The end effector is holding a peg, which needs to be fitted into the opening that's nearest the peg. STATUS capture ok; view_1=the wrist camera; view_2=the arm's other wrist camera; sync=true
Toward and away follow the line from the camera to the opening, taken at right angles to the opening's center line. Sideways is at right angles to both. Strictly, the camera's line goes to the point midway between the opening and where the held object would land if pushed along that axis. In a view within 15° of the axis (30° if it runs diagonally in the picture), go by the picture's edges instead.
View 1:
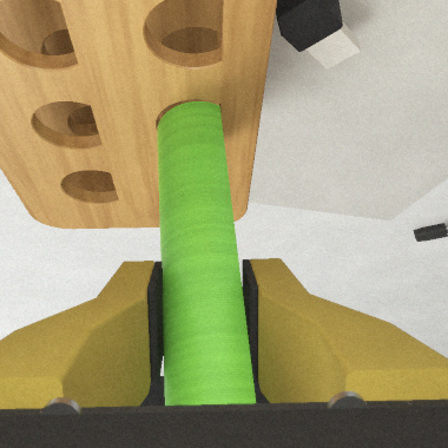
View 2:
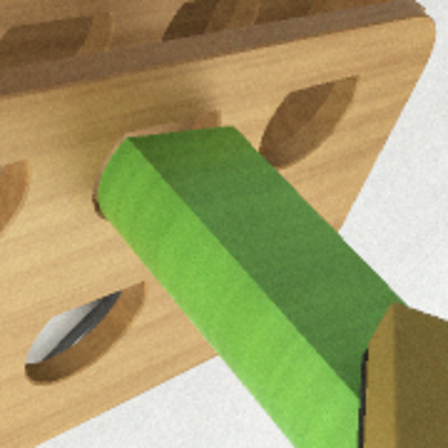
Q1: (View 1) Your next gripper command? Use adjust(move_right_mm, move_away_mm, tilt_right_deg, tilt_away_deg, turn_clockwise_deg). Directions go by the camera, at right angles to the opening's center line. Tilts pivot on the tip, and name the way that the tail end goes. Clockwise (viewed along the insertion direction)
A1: adjust(0.0, 0.0, -3, 9, 0)
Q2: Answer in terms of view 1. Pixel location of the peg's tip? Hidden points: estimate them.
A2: (196, 131)
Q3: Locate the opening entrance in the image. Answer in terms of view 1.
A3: (196, 125)
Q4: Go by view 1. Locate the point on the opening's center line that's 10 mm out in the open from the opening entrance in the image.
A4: (197, 153)
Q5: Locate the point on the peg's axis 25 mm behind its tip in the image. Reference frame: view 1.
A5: (202, 197)
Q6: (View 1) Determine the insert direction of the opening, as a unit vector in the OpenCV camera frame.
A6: [-0.02, -0.90, 0.43]
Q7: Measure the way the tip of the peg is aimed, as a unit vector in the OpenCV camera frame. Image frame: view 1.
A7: [-0.07, -0.82, 0.57]
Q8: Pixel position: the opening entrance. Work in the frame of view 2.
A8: (159, 158)
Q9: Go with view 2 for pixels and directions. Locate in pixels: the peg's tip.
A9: (168, 167)
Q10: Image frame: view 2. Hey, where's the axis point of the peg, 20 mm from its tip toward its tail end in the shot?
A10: (243, 250)
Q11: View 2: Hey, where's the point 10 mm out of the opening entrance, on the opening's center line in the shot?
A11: (202, 199)
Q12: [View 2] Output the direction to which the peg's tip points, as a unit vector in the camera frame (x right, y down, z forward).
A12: [-0.64, -0.57, 0.51]
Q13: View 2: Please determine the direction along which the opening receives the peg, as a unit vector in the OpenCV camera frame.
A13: [-0.72, -0.59, 0.36]
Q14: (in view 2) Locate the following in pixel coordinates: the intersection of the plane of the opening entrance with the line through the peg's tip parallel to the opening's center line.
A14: (159, 158)
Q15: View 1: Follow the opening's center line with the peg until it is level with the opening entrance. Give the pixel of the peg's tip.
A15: (196, 125)
